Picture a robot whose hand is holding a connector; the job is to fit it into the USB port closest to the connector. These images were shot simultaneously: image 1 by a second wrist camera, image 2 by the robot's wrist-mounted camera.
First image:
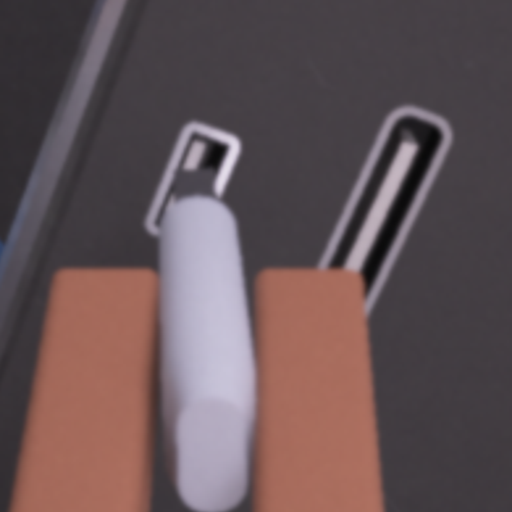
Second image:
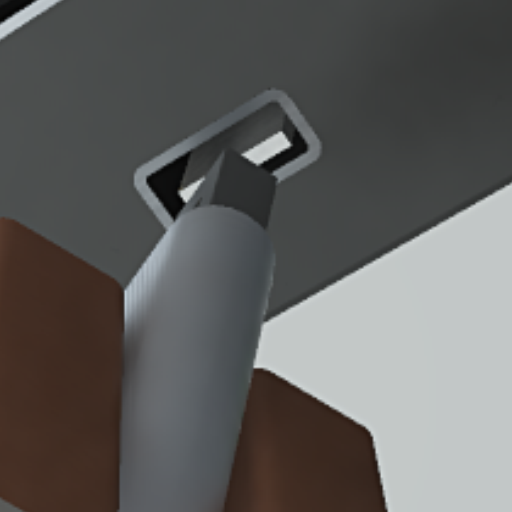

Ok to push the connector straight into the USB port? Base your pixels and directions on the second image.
No. Twist the connector 23 degrees clockwise, as seen from its back end. Then slide it straight in.
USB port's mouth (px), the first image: (192, 185)
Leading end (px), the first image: (194, 220)
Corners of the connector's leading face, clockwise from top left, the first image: (172, 168), (214, 167), (216, 270), (175, 272)
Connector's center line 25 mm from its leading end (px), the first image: (202, 320)
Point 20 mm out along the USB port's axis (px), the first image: (197, 255)
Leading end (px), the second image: (209, 223)
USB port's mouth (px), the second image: (226, 163)
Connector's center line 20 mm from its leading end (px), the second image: (174, 348)
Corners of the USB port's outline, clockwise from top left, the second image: (143, 178), (276, 98), (311, 149), (178, 227)
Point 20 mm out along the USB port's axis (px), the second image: (195, 276)
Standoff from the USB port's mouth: 10.9 mm
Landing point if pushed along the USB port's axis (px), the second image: (225, 165)
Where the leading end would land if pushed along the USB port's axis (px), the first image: (192, 184)
